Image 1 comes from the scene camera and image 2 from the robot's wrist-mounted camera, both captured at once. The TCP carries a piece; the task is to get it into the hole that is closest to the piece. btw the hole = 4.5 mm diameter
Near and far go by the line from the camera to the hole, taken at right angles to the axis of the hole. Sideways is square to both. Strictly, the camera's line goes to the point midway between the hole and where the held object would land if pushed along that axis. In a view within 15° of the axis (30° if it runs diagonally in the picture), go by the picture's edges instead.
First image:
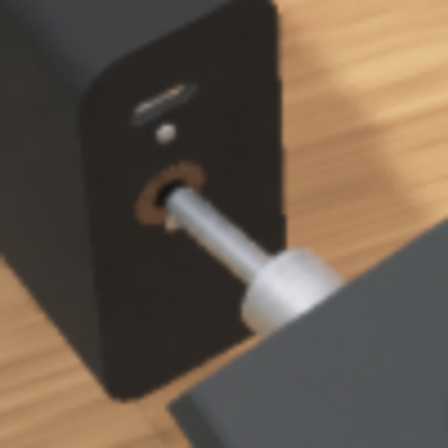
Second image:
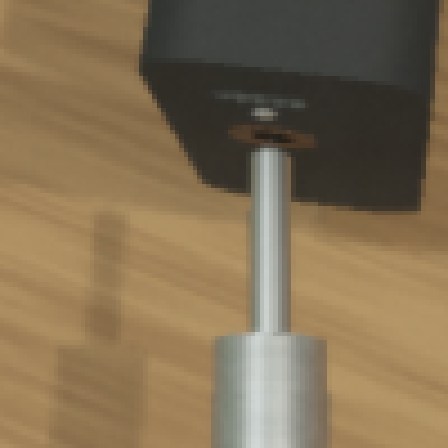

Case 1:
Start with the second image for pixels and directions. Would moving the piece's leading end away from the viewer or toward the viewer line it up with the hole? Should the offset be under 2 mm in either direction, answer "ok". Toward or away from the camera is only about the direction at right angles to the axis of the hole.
ok
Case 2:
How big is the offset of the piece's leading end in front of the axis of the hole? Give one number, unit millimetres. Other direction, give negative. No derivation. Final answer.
0.6
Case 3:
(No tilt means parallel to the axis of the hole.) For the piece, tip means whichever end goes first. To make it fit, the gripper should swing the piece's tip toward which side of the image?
Right
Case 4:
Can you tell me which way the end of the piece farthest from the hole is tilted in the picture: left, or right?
Right
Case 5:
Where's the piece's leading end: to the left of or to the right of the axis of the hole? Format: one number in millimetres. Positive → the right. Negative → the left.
-0.1
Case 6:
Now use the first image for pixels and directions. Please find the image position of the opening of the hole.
[169, 194]
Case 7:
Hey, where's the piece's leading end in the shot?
[176, 198]
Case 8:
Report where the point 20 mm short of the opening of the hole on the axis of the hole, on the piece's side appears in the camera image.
[266, 310]
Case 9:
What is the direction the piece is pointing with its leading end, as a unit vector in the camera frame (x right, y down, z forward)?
[-0.67, -0.50, 0.55]
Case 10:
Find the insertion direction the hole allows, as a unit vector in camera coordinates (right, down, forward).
[-0.57, -0.60, 0.56]
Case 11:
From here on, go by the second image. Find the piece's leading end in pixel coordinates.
[270, 150]
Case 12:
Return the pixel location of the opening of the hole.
[272, 137]
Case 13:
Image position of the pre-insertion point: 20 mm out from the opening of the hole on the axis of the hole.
[246, 348]
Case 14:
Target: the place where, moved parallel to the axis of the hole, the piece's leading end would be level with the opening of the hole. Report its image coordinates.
[271, 136]
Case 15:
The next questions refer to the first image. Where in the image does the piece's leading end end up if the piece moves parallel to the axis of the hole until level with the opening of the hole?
[169, 191]
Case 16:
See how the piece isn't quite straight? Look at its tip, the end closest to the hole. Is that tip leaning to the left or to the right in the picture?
Left
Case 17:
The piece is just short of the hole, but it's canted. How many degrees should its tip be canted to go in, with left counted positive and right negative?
-8°
